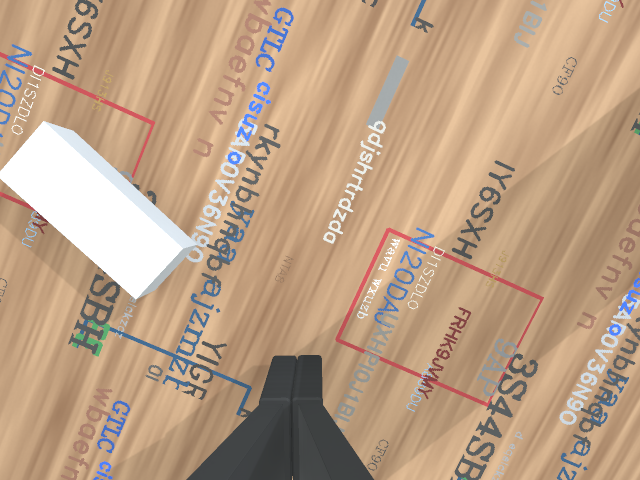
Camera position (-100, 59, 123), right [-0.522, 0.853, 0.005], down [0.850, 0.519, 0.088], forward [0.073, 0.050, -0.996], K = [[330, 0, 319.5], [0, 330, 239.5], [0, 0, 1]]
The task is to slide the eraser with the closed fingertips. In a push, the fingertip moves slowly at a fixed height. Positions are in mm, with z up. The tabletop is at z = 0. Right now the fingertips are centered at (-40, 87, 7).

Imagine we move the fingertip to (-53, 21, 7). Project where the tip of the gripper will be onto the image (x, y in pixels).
(158, 268)

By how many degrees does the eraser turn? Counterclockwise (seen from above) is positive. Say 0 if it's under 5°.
0

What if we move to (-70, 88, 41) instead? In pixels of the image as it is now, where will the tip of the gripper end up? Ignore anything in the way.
(352, 367)

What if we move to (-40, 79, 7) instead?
(279, 379)

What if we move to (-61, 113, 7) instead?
(387, 379)

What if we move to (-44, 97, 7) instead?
(324, 394)
